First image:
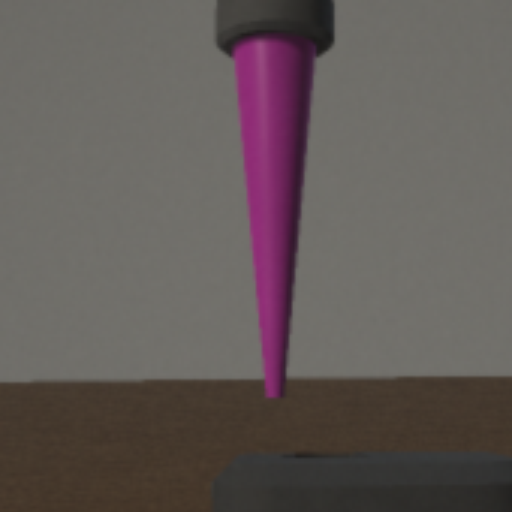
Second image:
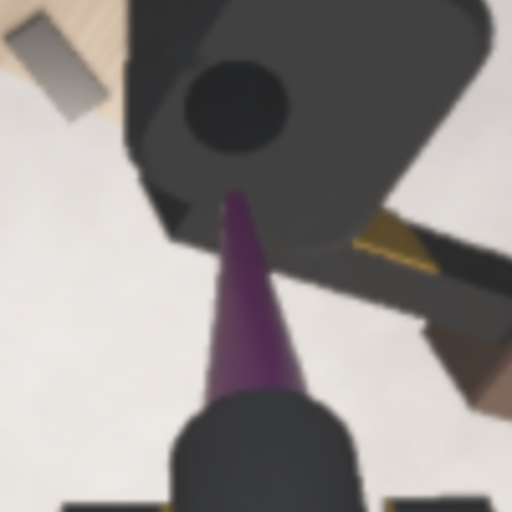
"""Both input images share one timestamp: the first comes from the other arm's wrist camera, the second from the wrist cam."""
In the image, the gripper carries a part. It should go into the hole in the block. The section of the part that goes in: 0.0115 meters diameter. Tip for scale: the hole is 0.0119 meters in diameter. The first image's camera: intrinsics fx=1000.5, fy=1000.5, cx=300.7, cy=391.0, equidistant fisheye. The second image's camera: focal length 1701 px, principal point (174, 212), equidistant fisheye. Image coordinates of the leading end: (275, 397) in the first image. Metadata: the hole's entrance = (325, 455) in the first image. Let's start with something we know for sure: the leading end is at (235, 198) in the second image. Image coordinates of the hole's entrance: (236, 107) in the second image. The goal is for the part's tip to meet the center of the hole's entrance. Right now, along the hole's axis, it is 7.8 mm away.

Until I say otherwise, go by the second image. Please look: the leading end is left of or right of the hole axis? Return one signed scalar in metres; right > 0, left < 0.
-0.0013
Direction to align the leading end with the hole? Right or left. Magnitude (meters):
0.0013 m right
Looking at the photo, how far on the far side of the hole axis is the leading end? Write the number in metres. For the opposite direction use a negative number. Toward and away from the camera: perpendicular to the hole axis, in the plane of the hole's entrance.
0.0074
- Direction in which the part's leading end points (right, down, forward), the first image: [0.01, 1.00, -0.01]
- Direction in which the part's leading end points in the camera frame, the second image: [-0.02, -0.48, 0.88]
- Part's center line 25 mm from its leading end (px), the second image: (247, 318)
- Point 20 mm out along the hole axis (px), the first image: (324, 307)
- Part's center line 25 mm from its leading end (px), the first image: (274, 209)
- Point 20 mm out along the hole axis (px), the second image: (246, 189)
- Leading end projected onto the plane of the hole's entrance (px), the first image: (275, 456)
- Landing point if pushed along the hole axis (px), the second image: (231, 167)
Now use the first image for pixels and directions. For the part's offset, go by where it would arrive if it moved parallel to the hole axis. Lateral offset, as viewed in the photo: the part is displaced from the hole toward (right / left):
Left
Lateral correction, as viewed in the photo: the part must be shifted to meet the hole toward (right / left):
Right
